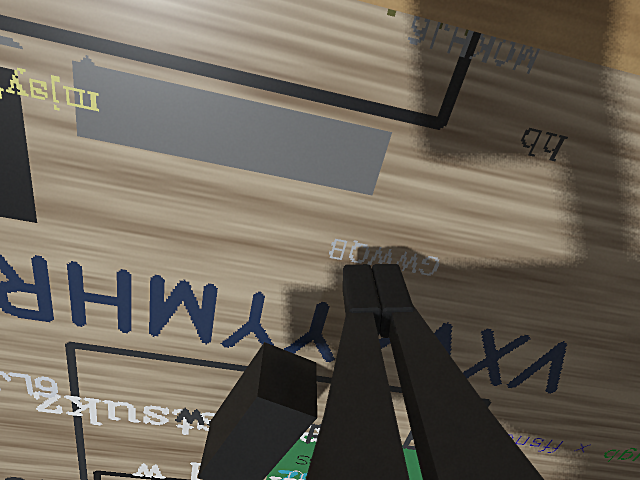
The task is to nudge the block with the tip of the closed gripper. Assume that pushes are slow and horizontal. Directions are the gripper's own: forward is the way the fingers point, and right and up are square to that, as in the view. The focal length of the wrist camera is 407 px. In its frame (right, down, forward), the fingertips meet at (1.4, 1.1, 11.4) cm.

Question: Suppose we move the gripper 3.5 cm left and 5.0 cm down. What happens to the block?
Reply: It slides, and turns counterclockwise by about 15° (seen from above).

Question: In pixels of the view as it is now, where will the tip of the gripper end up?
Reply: (258, 398)

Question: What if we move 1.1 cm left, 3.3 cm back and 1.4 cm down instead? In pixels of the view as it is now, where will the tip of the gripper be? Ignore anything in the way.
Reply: (339, 410)

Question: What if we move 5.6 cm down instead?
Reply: (359, 409)
